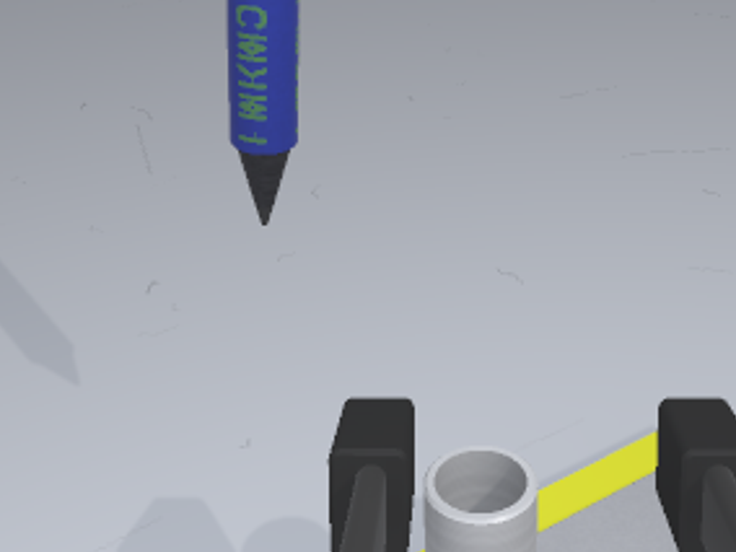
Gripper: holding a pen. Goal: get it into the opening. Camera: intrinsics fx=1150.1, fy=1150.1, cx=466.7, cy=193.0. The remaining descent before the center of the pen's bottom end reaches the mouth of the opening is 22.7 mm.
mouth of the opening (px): [480, 480]
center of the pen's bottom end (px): [264, 223]
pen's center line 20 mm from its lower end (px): [263, 76]
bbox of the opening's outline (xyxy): [434, 450, 527, 513]
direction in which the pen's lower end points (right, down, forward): [-0.08, 0.87, 0.49]
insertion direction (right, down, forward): [0.01, 0.89, 0.45]
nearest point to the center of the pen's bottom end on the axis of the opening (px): [480, 317]
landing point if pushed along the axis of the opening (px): [279, 373]
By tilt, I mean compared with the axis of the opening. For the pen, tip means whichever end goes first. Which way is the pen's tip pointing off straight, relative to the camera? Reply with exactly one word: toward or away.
away
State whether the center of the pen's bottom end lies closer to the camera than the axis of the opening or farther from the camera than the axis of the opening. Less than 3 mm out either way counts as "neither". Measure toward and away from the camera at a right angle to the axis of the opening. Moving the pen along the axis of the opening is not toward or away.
farther
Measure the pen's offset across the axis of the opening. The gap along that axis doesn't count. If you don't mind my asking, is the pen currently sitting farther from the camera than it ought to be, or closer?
farther
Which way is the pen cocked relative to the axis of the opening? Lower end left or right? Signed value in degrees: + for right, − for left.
-5
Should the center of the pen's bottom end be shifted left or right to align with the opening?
right
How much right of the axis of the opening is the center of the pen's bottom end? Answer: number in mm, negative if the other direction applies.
-24.2
